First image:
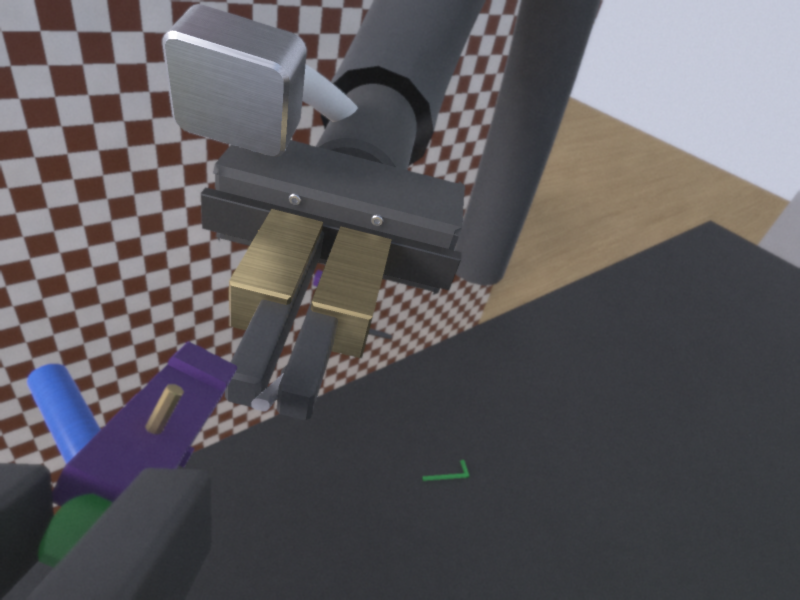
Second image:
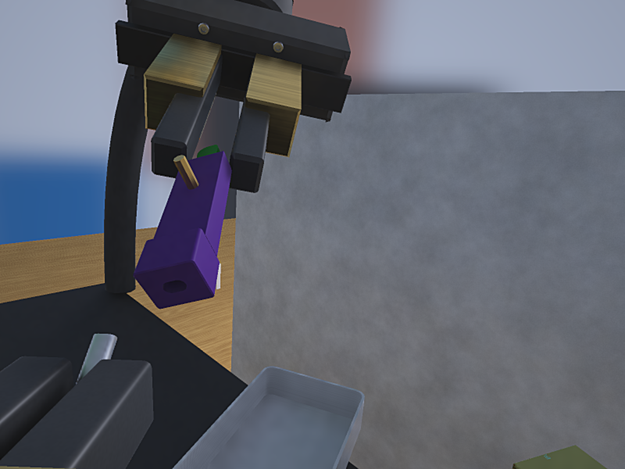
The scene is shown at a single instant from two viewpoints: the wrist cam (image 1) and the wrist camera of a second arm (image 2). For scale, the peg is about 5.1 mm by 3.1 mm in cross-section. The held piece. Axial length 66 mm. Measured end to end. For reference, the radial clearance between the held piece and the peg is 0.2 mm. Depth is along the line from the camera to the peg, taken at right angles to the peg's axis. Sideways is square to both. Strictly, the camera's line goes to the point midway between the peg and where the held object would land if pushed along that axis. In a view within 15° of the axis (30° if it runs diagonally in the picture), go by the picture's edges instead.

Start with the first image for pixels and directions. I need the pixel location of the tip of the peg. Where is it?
x=260, y=404
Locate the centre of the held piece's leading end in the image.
x=202, y=372
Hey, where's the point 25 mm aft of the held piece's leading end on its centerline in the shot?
x=166, y=418
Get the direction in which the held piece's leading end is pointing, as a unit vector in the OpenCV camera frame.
[-0.04, -0.25, 0.97]
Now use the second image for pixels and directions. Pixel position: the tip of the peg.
x=105, y=336
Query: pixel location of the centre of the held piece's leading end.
x=174, y=286
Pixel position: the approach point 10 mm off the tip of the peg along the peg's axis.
x=119, y=297
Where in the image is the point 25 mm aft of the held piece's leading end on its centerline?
x=192, y=219
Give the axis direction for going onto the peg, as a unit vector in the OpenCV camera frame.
[-0.03, 0.79, -0.61]
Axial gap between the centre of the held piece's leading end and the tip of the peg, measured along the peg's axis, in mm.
9.3 mm
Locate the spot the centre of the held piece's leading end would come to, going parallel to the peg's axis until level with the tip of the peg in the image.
x=164, y=325
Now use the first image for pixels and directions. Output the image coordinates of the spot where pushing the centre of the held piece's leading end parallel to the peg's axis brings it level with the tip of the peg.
x=214, y=367
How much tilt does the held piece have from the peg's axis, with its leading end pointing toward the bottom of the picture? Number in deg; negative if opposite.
-14
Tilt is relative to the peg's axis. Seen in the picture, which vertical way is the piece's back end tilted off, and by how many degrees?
Down, 14°
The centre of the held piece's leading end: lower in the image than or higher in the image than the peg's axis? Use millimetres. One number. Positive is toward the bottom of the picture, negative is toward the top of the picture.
-10.4
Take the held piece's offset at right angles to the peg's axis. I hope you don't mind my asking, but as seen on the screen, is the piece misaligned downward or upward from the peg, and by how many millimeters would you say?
Upward, 10.4 mm
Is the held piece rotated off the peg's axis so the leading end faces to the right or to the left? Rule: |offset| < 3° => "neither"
neither
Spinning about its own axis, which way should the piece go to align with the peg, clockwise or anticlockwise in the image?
It should go anticlockwise.
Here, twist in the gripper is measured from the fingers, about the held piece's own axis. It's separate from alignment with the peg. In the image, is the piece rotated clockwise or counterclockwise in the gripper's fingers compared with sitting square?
clockwise
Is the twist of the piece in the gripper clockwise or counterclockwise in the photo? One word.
clockwise
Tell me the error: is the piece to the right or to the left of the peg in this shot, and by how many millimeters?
To the left, 12.6 millimeters
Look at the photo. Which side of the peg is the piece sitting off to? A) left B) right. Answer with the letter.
A
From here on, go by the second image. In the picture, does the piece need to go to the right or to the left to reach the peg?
It needs to go to the left.
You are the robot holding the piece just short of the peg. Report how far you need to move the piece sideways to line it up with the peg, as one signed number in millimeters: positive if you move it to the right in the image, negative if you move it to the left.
-10.9 mm
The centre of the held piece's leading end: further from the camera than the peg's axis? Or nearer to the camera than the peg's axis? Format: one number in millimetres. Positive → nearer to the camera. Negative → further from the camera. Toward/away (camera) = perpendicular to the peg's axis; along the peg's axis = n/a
12.2
